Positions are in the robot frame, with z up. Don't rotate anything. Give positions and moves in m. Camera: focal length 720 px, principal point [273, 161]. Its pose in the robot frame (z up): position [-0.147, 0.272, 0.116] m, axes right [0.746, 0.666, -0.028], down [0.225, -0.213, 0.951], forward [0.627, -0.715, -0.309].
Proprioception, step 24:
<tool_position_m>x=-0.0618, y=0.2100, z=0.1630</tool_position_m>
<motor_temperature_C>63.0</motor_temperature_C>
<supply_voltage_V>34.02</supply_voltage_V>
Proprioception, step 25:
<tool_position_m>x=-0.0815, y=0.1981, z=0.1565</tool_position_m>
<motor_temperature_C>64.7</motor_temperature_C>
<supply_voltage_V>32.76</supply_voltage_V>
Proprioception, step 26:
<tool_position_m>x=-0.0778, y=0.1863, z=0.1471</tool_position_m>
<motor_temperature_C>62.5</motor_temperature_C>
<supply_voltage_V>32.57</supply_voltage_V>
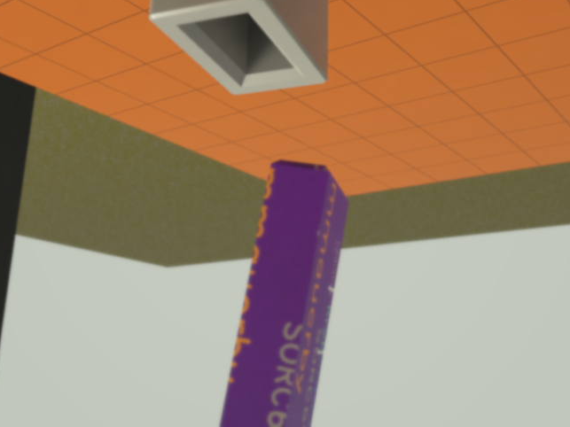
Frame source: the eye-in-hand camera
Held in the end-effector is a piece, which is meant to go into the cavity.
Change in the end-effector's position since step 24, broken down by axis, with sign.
x=-0.0160, y=-0.0237, z=-0.0159

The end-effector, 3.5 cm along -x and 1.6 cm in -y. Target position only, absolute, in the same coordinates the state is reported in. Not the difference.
x=-0.1128, y=0.1703, z=0.1471

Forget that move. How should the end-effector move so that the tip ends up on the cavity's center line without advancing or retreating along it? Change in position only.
x=-0.0076, y=-0.0071, z=0.0000
